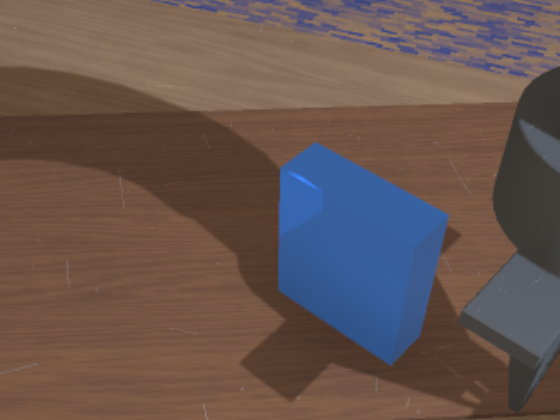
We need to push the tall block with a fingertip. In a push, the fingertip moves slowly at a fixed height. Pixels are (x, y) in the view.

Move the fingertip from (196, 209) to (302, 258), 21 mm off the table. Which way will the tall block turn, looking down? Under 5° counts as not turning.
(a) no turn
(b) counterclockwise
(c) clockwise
a
